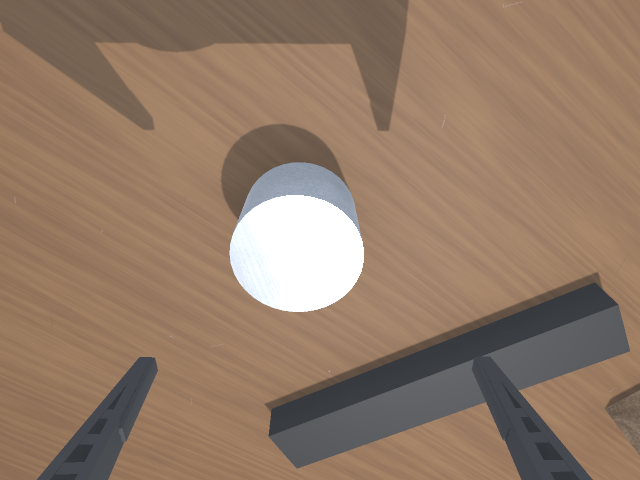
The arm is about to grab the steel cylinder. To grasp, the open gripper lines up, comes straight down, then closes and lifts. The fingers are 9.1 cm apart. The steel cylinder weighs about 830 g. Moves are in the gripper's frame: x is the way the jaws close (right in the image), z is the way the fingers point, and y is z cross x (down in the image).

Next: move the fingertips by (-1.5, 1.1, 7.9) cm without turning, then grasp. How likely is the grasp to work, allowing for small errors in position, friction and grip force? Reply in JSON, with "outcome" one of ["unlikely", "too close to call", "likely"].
{"outcome": "too close to call"}
